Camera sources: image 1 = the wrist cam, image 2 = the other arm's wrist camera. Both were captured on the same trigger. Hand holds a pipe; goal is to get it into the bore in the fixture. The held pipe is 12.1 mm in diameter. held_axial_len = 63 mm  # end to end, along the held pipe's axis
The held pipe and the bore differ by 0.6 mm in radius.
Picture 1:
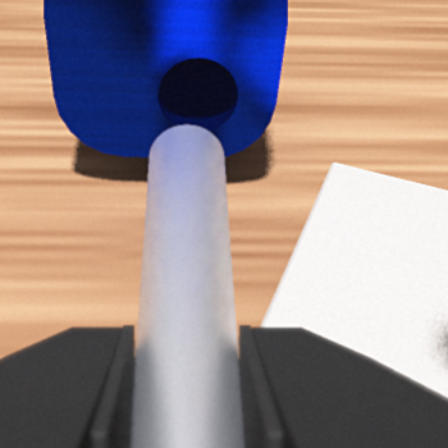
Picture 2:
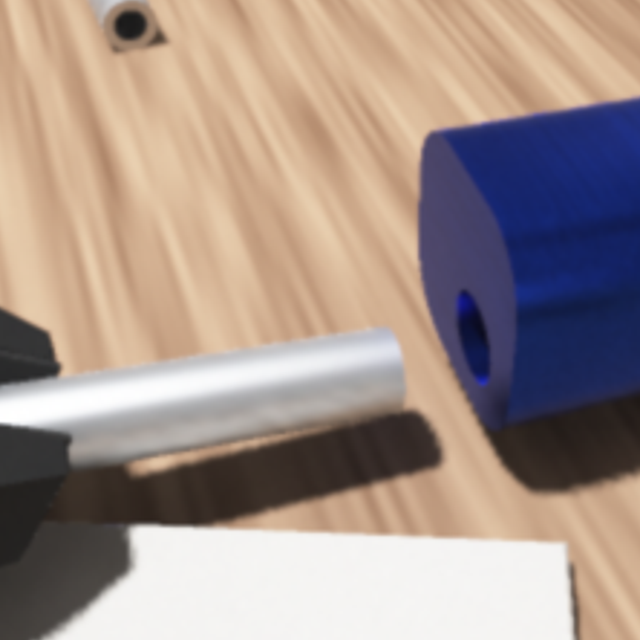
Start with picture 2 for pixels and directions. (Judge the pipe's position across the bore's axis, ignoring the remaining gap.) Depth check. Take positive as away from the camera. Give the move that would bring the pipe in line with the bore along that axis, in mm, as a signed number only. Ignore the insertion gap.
-4

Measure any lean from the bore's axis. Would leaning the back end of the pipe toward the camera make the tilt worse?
Yes

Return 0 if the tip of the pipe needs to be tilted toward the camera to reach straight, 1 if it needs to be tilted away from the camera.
0

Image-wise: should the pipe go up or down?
Up

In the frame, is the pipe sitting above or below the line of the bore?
Below

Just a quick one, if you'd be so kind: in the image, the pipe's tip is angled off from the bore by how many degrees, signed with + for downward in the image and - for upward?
+3°
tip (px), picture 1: (186, 160)
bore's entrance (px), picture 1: (197, 96)
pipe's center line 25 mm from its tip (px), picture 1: (186, 256)
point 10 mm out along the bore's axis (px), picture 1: (198, 131)
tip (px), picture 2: (391, 369)
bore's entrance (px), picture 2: (472, 336)
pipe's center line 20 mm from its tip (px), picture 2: (248, 393)
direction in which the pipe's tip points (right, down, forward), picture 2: [0.94, -0.12, 0.33]
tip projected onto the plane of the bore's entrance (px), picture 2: (467, 352)
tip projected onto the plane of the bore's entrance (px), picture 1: (187, 120)
